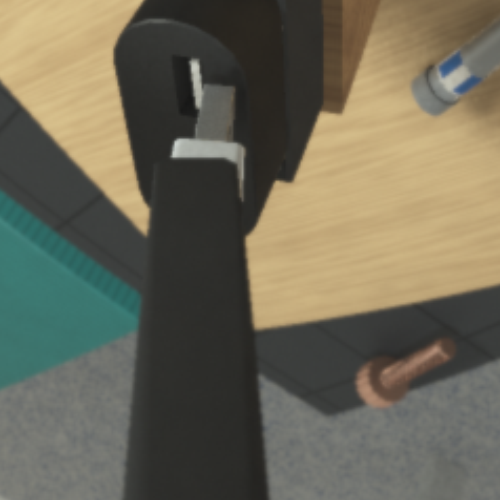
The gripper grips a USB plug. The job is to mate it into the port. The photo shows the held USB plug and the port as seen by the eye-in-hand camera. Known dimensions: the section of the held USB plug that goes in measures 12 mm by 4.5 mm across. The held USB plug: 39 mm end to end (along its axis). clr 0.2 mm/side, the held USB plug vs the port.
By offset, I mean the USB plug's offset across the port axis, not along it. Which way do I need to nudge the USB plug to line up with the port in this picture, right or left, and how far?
Left, 5.6 mm

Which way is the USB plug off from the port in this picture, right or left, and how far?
Right, 5.6 mm

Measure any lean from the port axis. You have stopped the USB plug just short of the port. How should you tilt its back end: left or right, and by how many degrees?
Left, 13°

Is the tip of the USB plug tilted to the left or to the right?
The tip is tilted to the left.

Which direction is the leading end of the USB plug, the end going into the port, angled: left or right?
left

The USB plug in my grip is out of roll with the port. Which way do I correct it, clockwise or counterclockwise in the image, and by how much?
Counterclockwise, by 5°.

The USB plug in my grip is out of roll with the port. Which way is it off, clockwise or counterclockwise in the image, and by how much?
Clockwise, by 5°.

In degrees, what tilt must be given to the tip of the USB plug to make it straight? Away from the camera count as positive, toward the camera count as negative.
-5°

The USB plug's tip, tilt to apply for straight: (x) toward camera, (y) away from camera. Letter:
x
